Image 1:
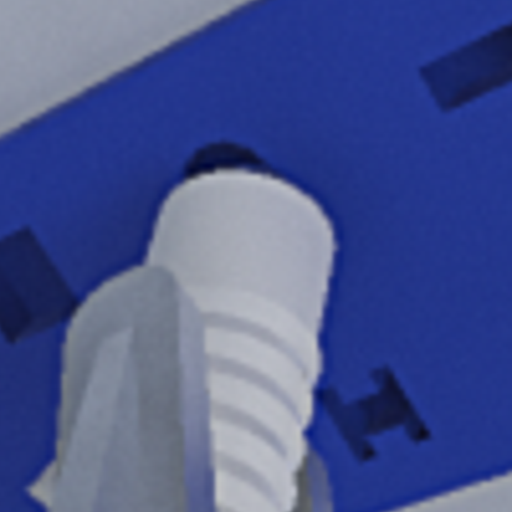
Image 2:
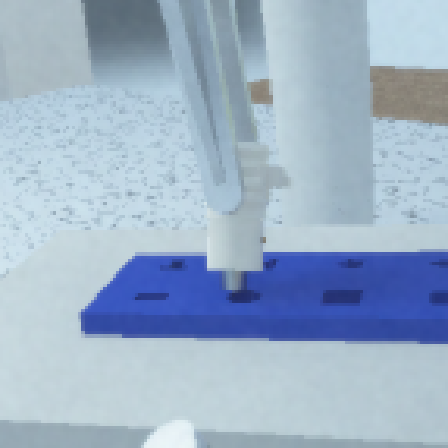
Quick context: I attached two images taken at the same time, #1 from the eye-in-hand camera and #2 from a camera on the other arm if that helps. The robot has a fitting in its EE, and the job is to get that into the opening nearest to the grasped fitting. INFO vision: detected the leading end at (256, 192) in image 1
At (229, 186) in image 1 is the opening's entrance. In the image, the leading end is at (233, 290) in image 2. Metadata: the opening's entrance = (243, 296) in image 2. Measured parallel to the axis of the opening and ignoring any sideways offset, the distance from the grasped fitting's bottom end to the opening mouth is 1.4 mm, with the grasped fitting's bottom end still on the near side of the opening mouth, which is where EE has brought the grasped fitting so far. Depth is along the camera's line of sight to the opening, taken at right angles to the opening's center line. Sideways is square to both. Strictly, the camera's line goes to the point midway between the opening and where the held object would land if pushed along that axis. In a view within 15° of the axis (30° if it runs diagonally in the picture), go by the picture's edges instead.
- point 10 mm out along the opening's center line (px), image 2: (241, 264)
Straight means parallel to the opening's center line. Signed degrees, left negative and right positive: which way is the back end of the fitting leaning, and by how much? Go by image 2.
+6°
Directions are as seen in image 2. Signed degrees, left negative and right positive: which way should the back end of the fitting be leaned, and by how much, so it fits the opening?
-6°
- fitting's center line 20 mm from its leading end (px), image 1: (219, 347)
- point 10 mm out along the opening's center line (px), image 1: (192, 231)
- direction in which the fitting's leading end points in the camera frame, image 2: [-0.03, 0.99, 0.13]
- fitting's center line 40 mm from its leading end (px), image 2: (238, 152)
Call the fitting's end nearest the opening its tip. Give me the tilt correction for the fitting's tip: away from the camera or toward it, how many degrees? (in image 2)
Away from the camera, 18°
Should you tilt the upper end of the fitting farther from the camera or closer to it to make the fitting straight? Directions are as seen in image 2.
closer
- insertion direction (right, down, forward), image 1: [0.37, -0.43, 0.83]
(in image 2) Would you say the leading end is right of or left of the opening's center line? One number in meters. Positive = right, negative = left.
-0.003
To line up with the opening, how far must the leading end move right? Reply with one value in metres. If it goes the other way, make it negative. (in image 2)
0.003
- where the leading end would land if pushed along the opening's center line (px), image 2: (234, 295)
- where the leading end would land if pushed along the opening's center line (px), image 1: (261, 186)
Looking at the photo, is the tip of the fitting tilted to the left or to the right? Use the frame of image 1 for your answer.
To the left.
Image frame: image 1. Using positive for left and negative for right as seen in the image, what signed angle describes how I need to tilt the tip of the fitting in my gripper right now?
-17°
